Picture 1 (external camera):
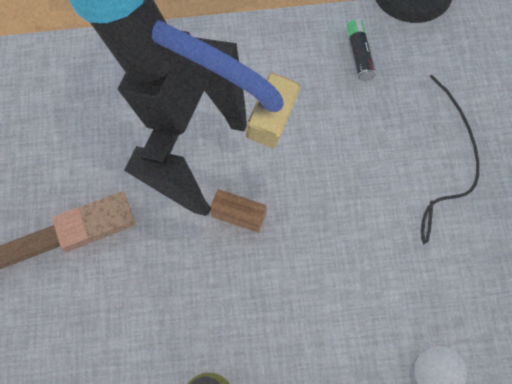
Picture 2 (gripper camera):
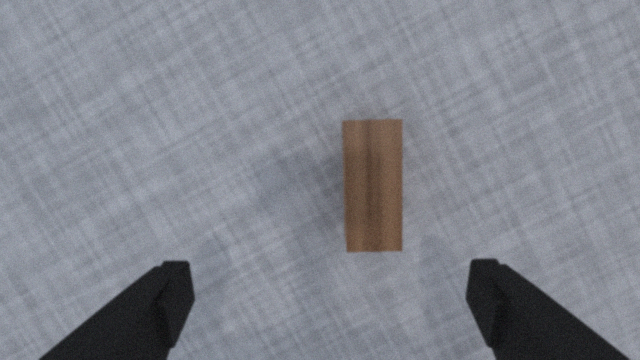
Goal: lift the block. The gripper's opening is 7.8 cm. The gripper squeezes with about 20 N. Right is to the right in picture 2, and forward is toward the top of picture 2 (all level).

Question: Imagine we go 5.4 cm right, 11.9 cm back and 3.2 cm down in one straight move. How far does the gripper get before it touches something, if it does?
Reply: All the way
